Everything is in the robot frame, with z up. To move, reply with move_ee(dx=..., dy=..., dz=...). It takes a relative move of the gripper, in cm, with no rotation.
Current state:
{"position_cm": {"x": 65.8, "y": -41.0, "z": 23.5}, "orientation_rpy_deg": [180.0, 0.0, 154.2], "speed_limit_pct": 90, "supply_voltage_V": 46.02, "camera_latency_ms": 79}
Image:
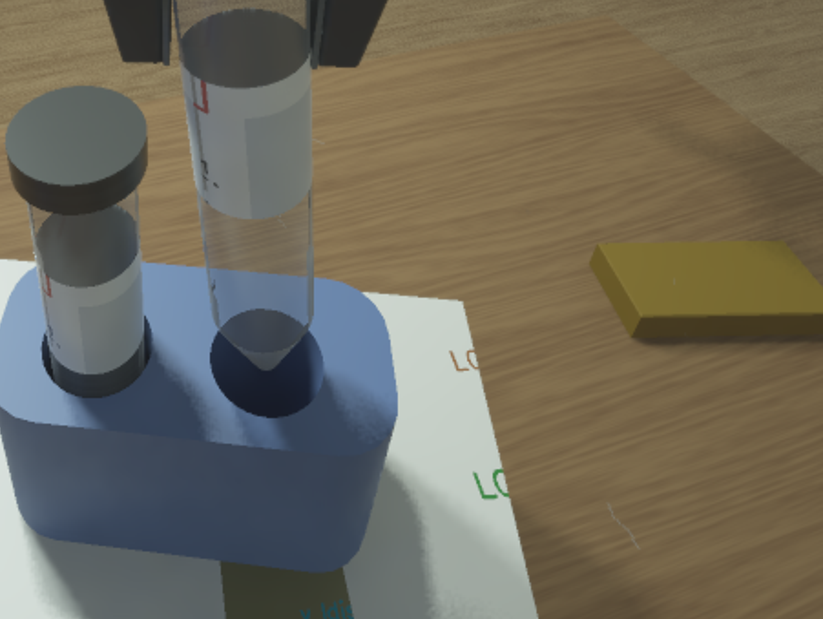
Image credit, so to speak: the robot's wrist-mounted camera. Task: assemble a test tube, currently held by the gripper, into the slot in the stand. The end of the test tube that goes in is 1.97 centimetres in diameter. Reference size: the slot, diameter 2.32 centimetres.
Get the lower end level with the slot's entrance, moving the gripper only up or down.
move_ee(dx=0.0, dy=0.0, dz=0.0)
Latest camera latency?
79 ms
